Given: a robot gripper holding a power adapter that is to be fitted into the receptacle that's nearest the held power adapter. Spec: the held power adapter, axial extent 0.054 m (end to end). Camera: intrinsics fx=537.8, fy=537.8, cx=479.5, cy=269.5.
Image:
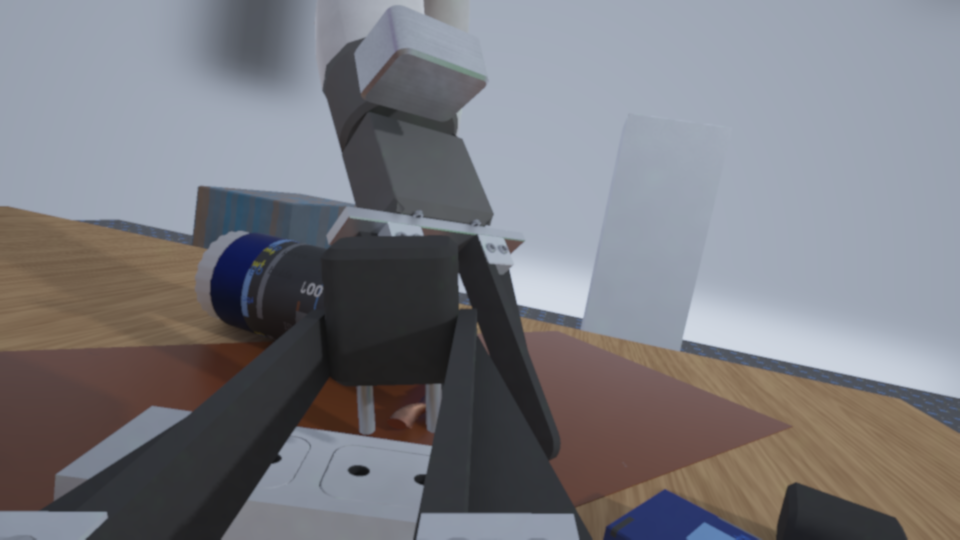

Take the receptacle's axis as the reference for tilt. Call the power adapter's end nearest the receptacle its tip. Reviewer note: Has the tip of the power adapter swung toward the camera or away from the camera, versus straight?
The tip has swung 4.7° away from the camera.
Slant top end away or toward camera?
away
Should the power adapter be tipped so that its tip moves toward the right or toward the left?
Its tip should move toward the left.
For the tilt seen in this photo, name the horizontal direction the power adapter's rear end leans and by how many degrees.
Left, 11.0°
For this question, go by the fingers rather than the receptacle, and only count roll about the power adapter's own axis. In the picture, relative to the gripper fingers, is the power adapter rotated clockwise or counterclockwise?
It's rotated counterclockwise.
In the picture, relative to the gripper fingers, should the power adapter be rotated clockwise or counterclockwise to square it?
It should be rotated clockwise.
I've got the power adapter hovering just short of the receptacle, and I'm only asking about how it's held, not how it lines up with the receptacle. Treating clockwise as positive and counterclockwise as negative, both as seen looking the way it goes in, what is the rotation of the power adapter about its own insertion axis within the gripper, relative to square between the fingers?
-3.5°
